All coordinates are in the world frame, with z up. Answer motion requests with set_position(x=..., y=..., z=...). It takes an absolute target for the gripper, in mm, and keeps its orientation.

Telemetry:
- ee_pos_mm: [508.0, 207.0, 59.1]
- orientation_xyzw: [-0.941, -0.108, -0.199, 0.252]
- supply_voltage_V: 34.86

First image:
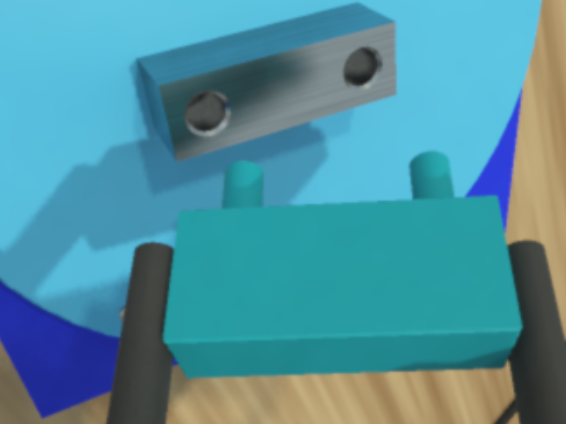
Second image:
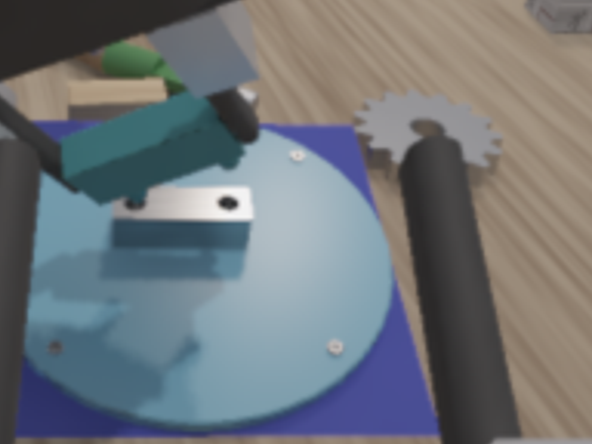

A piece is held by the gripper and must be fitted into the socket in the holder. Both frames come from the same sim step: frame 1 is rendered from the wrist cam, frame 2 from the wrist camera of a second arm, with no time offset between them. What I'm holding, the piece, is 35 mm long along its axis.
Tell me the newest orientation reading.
[-0.941, -0.108, -0.199, 0.252]
